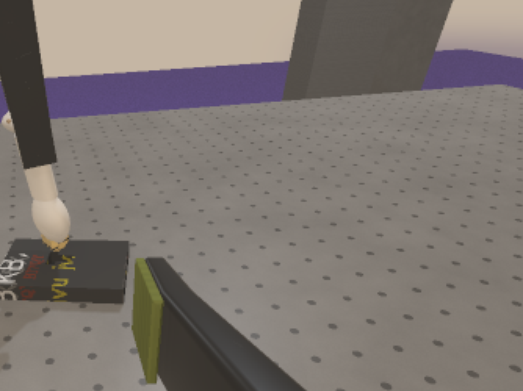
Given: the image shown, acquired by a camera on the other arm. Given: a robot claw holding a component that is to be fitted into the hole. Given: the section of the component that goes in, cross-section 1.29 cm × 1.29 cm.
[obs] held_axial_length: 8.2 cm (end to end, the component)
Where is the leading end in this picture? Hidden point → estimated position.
[59, 248]
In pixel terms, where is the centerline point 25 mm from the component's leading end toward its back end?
[49, 211]
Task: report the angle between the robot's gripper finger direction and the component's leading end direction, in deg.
3
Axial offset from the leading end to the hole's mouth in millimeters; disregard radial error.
6.8 mm
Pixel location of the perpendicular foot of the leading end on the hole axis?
[58, 248]
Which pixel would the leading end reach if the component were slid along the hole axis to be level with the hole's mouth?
[60, 258]
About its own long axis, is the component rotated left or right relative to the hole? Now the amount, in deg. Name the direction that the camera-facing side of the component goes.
Can't tell exactly from this view: probably between 18 degrees right and 52 degrees right. A closer look or another angle would help.
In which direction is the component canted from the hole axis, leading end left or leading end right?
right
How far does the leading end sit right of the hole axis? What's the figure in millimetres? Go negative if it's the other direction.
0.3
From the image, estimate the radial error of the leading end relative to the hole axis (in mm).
0.4
